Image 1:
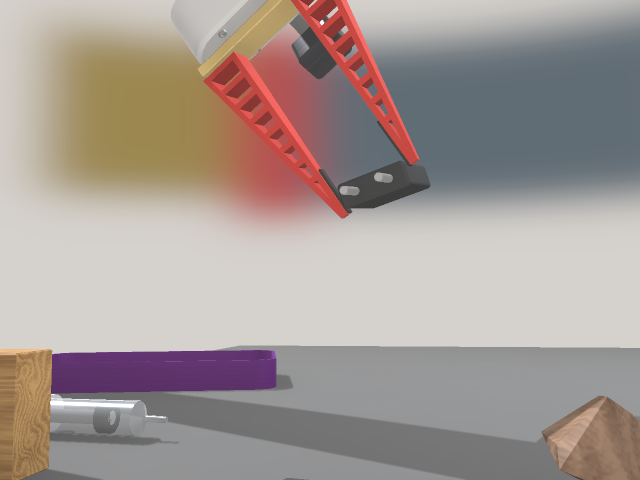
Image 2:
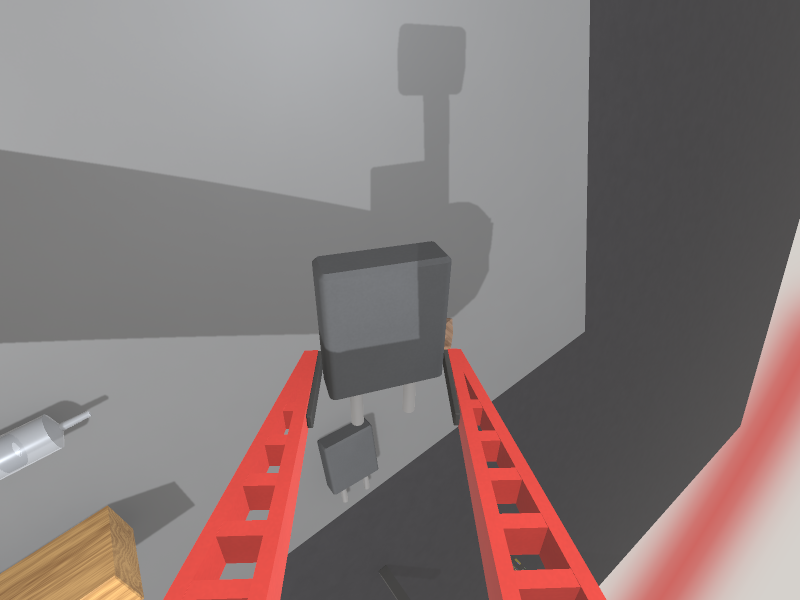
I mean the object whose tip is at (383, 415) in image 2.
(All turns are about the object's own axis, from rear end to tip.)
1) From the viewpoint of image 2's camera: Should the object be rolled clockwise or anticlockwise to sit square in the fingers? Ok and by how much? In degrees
17° clockwise

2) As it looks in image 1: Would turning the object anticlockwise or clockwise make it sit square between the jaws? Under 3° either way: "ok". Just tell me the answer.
Anticlockwise
